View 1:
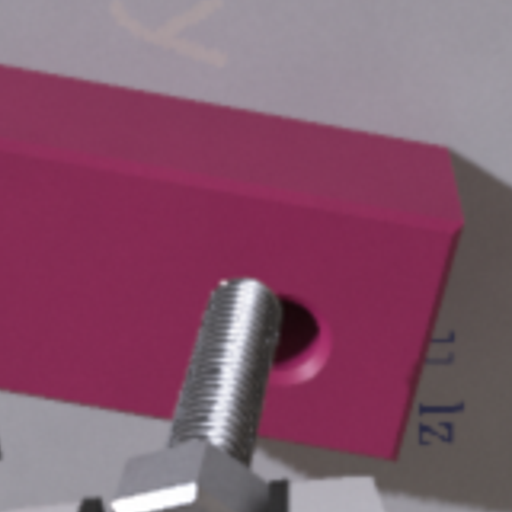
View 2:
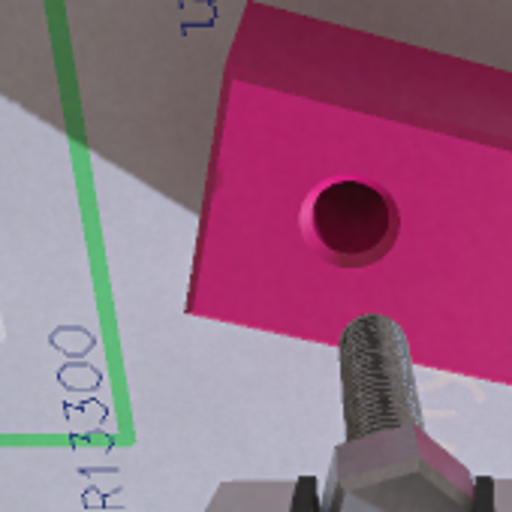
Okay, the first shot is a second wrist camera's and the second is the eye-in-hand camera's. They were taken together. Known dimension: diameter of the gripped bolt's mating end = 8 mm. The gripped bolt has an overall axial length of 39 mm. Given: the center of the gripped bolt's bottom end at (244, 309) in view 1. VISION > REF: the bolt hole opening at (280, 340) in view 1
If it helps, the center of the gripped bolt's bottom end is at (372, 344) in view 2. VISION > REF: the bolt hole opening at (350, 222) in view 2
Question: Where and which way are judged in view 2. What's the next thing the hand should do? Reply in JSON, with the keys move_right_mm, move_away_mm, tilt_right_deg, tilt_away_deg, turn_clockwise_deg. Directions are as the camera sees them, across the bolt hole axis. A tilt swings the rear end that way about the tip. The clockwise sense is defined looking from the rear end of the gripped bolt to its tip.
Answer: {"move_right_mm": -3.1, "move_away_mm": -9.4, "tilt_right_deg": -4, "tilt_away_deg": 6, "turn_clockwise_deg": 0}
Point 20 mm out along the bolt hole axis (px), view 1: (272, 426)
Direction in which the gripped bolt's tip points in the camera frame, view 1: [0.14, -0.63, 0.76]
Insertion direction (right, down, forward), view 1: [0.08, -0.56, 0.83]
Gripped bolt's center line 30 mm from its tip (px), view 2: (391, 477)
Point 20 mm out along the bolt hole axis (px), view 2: (345, 302)
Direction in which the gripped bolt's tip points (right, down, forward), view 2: [-0.10, -0.53, 0.84]
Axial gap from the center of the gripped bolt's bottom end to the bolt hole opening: 0.0120 m
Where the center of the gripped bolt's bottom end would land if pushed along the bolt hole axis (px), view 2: (373, 295)
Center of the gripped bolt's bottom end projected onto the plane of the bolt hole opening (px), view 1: (251, 265)
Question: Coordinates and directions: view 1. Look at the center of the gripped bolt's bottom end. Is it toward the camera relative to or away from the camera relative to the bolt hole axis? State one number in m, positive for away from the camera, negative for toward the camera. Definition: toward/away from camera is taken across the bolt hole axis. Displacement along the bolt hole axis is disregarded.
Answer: -0.0088
